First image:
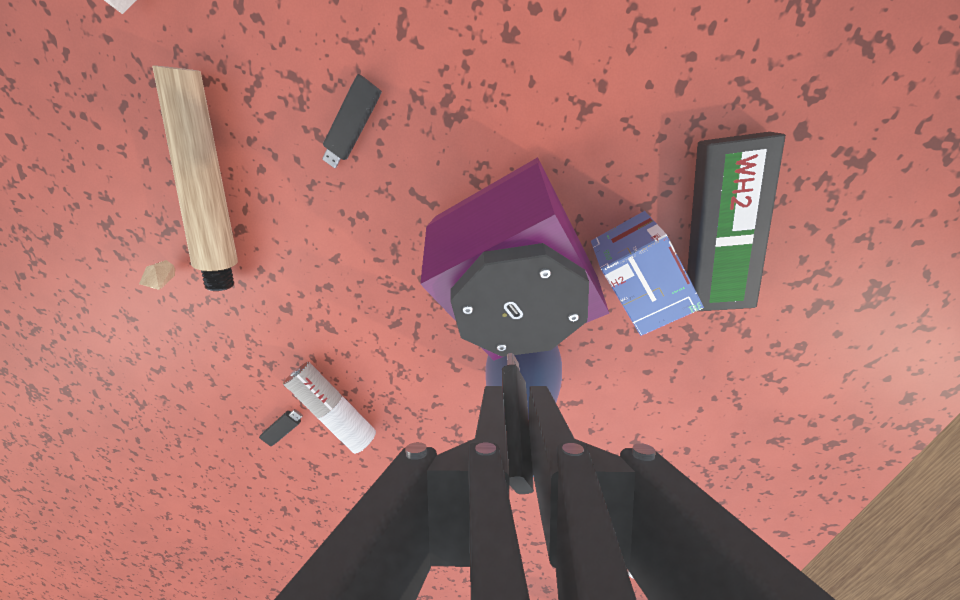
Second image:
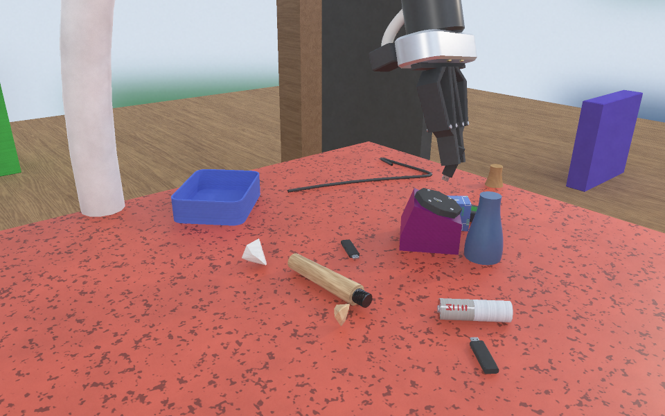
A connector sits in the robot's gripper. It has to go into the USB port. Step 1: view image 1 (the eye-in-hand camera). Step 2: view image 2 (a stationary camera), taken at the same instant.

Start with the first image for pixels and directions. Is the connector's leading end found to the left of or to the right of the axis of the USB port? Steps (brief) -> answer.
Tip at (513, 359), USB port at (513, 310)
Gap along the axis ≈ 27.5 mm
Pushed straight in, it lands at (506, 307)
Its miss has a component of 6.5 px to the left
Scale that way ≈ 2.38 px/mm
Offset = 6.5 / 2.38 = 2.7 mm
=> Left
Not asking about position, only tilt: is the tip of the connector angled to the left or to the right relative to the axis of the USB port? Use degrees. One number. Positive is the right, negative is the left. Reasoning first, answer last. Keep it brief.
Tip at (513, 359)
30 mm back along its center line: (517, 434)
If it were straight, that would be at (522, 434)
The difference has a component of 5.4 px to the left
At about 3.17 px/mm, that's 5.4 / 3.17 = 1.7 mm
Its tail end leans asin(1.7 / 30) = 3° that way, so its tip points to the right
=> +3
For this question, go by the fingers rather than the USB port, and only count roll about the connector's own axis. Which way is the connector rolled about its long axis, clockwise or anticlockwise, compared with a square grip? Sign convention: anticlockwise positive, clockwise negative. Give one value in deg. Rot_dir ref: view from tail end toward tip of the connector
+21
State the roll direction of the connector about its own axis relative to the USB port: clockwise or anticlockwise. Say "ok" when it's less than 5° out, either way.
Clockwise
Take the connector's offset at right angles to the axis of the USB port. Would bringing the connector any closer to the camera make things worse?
Yes
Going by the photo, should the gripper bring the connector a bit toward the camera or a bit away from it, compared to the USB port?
A bit away from the camera, 2.2 mm.
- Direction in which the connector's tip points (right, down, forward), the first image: [0.02, -0.69, 0.73]
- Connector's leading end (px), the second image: (444, 180)
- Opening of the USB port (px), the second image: (437, 199)
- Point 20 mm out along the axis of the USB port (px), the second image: (444, 185)
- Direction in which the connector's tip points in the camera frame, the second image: [-0.30, 0.84, 0.46]
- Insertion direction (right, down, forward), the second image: [-0.33, 0.85, 0.41]
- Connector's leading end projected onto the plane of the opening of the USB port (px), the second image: (435, 199)
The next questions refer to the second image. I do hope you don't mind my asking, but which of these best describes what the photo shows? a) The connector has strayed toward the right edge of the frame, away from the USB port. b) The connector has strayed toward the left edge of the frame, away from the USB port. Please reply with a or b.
b
